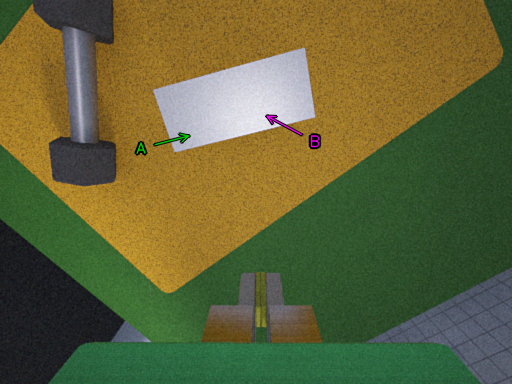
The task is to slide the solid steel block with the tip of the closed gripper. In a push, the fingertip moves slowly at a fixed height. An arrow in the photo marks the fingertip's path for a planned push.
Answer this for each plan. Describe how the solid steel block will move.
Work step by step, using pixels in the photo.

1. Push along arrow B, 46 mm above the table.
Center of mass: (239, 107)
Path: (301, 134) to (267, 116)
Looking along the push, its line passes 5 mm right of the center of mass.
Pushing on the right turns it counterclockwise.
Answer: It slides, and turns counterclockwise by about 10° (seen from above).
